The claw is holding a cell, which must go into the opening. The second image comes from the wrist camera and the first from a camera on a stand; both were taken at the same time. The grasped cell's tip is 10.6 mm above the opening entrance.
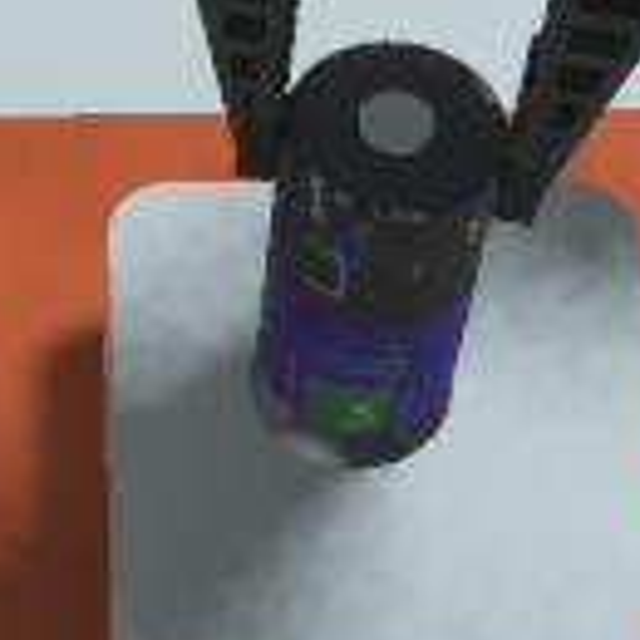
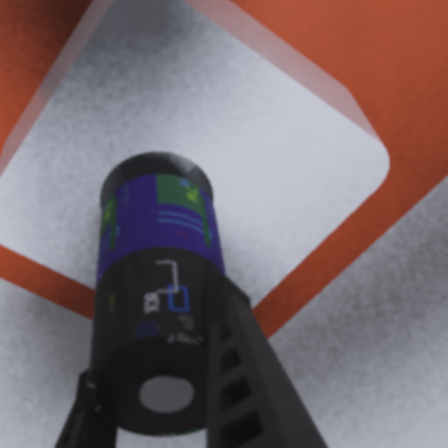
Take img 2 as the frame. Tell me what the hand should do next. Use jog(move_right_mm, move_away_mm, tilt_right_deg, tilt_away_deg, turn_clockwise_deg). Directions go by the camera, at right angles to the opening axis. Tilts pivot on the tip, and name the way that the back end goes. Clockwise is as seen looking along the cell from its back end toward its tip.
jog(-0.3, -0.3, 0, 0, 0)
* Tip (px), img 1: (356, 349)
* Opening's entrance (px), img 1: (350, 381)
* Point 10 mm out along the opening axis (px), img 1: (356, 349)
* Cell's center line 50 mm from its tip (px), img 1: (387, 170)
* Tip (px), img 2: (158, 222)
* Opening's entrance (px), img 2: (157, 201)
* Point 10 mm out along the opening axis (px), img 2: (157, 220)
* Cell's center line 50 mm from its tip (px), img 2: (164, 352)
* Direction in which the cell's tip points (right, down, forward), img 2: [-0.04, -0.61, 0.79]
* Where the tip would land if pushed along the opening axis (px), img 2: (157, 202)
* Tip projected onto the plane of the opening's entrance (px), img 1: (349, 383)
